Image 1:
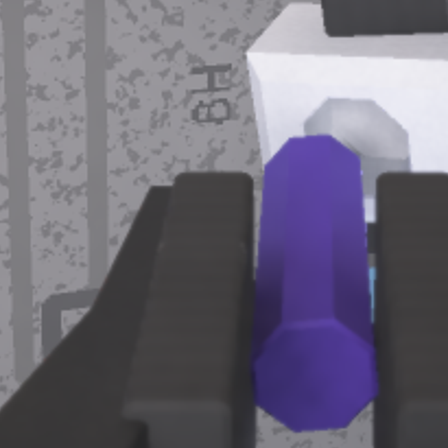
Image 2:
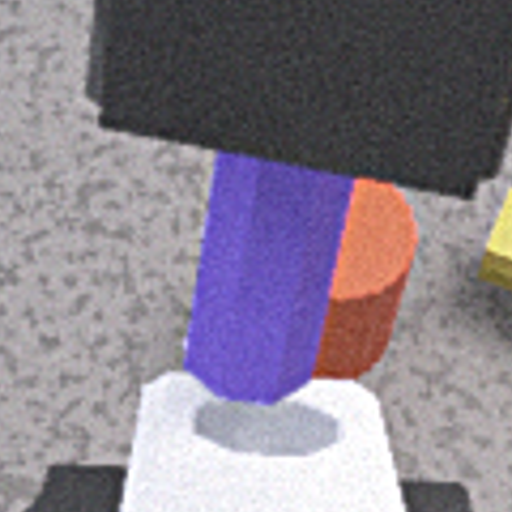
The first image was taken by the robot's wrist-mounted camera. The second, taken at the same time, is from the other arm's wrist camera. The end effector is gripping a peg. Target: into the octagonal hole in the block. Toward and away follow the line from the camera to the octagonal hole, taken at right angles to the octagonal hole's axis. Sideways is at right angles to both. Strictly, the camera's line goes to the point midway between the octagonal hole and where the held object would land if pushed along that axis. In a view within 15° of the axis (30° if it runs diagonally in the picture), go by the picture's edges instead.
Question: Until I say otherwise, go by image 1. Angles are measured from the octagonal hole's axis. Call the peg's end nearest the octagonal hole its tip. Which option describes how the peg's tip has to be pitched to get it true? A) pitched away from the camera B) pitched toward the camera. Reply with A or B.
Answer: B

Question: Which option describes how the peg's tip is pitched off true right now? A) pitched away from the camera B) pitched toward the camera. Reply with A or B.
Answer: A

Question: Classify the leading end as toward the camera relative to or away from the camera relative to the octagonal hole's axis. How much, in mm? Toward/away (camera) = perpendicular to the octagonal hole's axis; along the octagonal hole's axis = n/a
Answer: away, 4 mm

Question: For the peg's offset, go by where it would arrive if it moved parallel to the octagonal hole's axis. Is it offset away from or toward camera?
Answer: Away

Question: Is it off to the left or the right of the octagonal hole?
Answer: left

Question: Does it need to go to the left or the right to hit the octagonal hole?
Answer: right
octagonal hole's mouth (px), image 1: x=355, y=148
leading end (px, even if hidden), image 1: x=314, y=177
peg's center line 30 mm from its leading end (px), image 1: x=313, y=319
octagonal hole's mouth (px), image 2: x=268, y=423
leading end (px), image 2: x=246, y=363
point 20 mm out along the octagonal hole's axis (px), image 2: x=283, y=179
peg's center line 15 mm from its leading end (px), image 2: x=275, y=214
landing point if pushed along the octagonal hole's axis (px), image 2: x=244, y=404
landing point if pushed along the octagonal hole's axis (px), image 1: x=325, y=161

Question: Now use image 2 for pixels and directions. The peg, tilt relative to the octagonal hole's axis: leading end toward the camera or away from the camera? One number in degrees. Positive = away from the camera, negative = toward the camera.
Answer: 20.4

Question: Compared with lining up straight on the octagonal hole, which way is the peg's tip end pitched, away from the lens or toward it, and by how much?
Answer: Away from the lens, 20.4°
